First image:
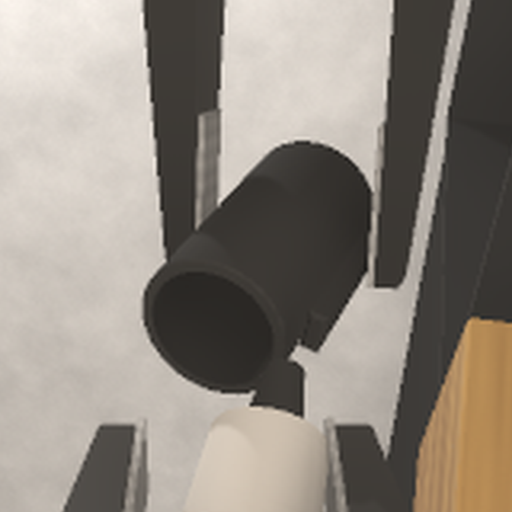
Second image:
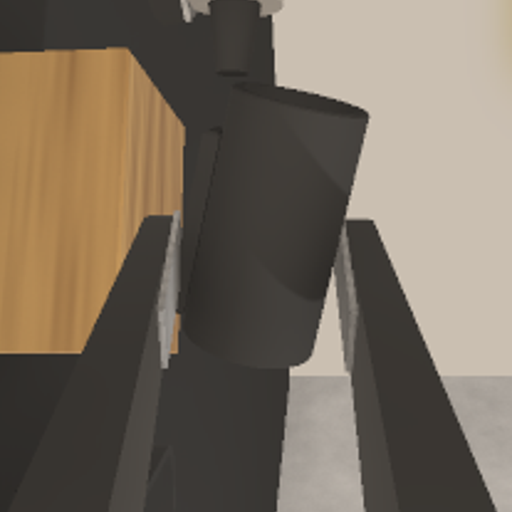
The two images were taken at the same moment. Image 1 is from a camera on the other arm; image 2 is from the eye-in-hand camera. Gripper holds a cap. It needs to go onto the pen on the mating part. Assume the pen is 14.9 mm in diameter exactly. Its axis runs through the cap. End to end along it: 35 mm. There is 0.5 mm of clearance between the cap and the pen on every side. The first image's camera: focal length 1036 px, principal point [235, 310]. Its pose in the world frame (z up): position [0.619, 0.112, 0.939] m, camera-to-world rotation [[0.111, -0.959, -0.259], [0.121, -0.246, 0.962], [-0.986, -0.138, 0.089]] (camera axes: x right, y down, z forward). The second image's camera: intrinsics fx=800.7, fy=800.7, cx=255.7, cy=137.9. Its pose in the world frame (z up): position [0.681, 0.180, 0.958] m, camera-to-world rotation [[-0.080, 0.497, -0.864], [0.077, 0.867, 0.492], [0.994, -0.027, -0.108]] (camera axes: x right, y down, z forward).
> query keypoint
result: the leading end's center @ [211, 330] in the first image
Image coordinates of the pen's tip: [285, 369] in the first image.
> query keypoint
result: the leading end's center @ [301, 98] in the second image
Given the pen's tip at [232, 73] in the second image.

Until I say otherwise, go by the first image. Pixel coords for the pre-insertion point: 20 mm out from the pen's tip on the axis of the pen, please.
[314, 243]
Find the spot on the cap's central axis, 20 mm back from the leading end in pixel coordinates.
[273, 250]
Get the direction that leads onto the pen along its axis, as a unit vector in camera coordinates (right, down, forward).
[-0.21, 0.77, -0.60]
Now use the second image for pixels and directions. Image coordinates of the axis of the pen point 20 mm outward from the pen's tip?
[226, 220]
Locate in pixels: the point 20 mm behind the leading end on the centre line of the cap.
[269, 237]
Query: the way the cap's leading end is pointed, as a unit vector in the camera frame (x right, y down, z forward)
[0.21, -0.96, -0.18]
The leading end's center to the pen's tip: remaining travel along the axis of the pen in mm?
3.4 mm
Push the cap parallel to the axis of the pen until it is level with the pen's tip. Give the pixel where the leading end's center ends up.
[301, 73]
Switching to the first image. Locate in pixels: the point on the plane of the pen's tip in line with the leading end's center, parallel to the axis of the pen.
[205, 352]
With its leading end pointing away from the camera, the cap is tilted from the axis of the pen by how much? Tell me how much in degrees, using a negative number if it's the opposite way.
-15
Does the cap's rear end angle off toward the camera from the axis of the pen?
no
